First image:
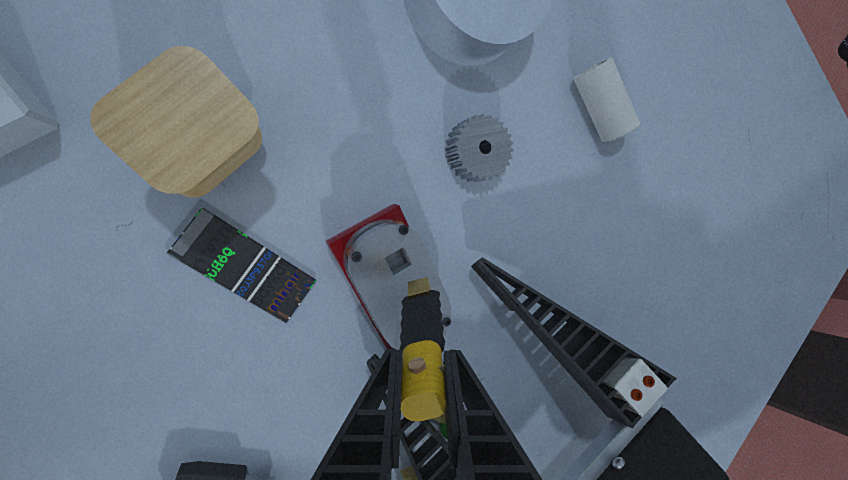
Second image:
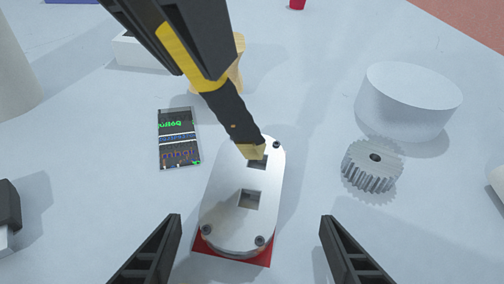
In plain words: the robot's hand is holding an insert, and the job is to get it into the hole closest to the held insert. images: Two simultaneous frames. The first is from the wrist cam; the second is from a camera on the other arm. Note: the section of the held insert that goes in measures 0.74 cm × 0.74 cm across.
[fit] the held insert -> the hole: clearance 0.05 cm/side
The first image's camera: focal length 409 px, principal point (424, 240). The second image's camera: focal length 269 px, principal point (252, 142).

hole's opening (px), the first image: (398, 261)
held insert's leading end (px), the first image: (420, 287)
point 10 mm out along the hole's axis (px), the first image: (407, 268)
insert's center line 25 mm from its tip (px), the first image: (421, 327)
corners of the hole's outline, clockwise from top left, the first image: (385, 258), (403, 247), (411, 265), (394, 275)
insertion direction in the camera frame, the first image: [-0.40, -0.21, 0.89]
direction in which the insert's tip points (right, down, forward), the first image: [-0.02, -0.41, 0.91]
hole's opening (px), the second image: (257, 160)
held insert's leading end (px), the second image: (256, 152)
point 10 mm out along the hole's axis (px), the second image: (258, 148)
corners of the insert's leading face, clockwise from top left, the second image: (251, 145), (267, 145), (262, 160), (245, 159)
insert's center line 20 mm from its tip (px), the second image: (235, 119)
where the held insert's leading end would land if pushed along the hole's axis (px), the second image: (254, 172)
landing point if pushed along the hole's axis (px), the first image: (404, 275)

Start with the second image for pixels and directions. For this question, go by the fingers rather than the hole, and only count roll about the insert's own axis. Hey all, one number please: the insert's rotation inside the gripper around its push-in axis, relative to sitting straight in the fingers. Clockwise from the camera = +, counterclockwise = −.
-17.4°

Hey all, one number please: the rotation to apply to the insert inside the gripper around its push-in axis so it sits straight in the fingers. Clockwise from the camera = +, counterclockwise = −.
17.4°

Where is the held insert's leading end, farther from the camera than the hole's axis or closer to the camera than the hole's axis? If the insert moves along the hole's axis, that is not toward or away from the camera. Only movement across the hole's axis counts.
closer

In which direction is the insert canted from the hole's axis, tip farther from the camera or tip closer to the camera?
closer

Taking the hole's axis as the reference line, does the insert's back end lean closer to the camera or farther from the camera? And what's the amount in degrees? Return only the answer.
1.9° farther
